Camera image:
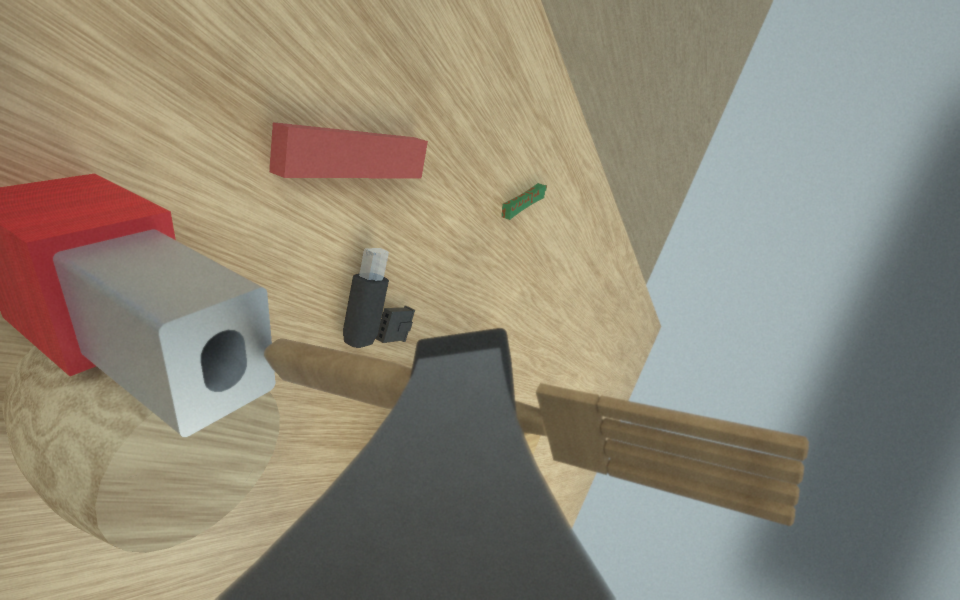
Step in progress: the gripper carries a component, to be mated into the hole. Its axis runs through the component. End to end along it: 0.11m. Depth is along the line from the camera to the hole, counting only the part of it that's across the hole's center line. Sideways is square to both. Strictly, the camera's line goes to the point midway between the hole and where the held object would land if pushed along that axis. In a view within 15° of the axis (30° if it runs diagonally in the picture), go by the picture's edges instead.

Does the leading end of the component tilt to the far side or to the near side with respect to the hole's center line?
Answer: Far side
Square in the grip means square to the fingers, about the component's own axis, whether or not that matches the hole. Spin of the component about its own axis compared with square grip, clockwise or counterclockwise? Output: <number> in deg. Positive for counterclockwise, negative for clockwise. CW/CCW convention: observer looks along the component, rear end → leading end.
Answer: +9
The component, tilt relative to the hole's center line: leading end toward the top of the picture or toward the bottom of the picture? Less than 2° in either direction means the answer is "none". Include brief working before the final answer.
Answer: Leading end at [273, 357]
50 mm back along its center line: [444, 398]
If it were straight, that would be at [436, 458]
The difference has a component of 52.0 px toward the top of the picture
At about 5.2 px/mm, that's 52.0 / 5.2 = 10.0 mm
Its rear end leans asin(10.0 / 50) = 12° that way, so its leading end points toward the bottom of the picture
So: Down
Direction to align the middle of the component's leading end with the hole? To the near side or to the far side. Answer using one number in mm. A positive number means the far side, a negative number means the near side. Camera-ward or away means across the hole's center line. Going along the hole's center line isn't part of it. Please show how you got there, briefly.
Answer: Leading end at [273, 357], hole at [224, 361]
Gap along the axis ≈ 1.7 mm
Pushed straight in, it lands at [269, 354]
Its miss has a component of 30.9 px to the far side
Scale that way ≈ 3.11 px/mm
Offset = 30.9 / 3.11 = 9.9 mm
So: -9.9
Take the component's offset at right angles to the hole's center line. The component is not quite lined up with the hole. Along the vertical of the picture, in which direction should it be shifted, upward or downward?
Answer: Downward
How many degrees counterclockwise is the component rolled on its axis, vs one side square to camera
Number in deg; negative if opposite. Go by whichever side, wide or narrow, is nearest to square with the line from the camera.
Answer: -35
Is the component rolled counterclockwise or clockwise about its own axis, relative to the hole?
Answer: Counterclockwise
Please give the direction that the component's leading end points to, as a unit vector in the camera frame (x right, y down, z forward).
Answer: [-0.86, -0.11, 0.50]
